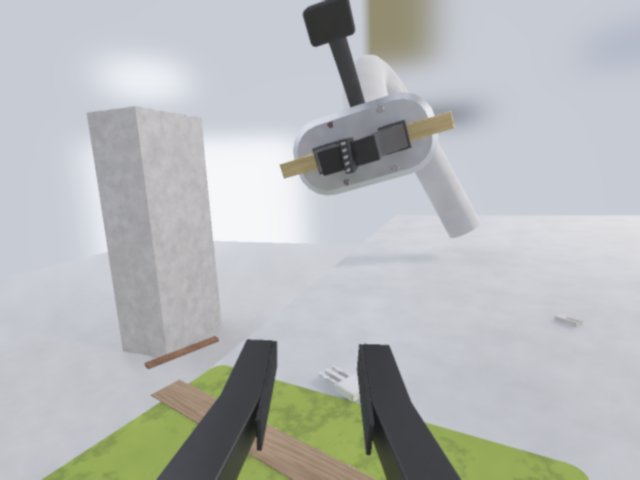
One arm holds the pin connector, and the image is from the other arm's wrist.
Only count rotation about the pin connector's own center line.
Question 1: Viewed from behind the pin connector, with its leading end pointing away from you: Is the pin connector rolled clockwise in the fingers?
No

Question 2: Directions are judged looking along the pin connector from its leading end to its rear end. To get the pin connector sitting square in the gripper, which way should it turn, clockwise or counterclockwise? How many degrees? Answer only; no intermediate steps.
Counterclockwise, 5°

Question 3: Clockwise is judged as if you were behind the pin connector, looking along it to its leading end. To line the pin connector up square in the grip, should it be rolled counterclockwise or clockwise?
Clockwise
